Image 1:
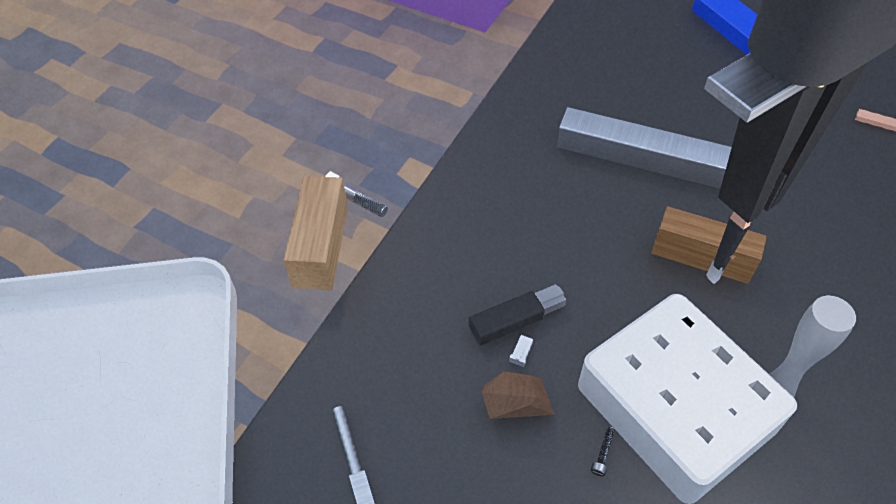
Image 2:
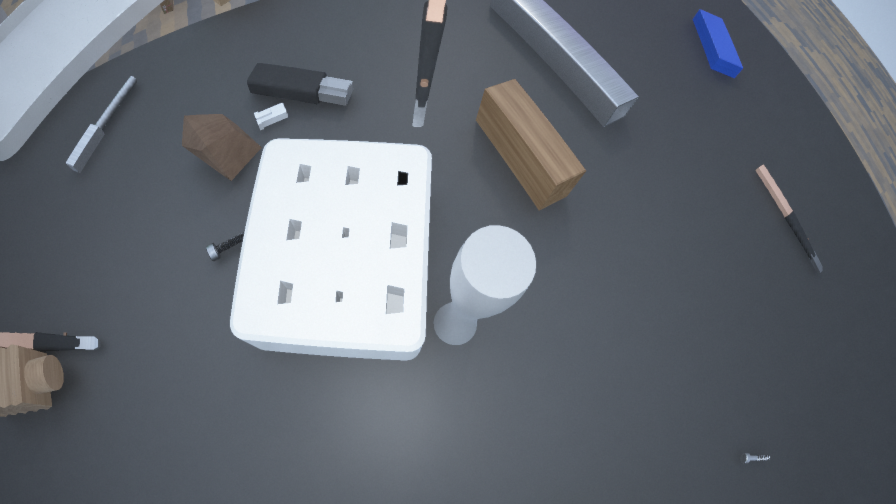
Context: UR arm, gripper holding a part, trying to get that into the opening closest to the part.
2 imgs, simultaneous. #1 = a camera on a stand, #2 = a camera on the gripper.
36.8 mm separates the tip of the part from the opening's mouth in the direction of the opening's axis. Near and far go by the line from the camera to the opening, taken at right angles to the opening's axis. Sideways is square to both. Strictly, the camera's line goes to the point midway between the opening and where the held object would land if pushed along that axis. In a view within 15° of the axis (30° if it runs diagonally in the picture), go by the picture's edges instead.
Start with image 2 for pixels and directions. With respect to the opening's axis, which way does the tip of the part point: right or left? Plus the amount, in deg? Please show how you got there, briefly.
Tip at x=417, y=123
30 mm back along its center line: x=428, y=55
If it were straight, that would be at x=425, y=55
The difference has a component of 2.7 px right
At about 3.83 px/mm, that's 2.7 / 3.83 = 0.7 mm
Its rear end leans asin(0.7 / 30) = 1° that way, so its tip points left
=> Left, 1°

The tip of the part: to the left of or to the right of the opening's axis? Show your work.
Tip at x=417, y=123, opening at x=402, y=178
Gap along the axis ≈ 36.8 mm
Pushed straight in, it lands at x=412, y=180
Its miss has a component of 9.5 px right
Scale that way ≈ 2.57 px/mm
Offset = 9.5 / 2.57 = 3.7 mm
=> Right
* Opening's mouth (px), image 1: x=688, y=321
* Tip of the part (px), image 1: x=712, y=279
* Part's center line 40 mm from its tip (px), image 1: x=736, y=228
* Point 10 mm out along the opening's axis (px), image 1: x=692, y=311
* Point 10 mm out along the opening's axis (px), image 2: x=403, y=165
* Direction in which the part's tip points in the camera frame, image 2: [-0.14, 0.36, 0.92]
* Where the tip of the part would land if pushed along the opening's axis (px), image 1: x=693, y=318

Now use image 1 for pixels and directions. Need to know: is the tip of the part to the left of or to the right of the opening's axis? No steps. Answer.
Right

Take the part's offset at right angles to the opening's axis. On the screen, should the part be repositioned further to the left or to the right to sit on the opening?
It should be repositioned further to the left.
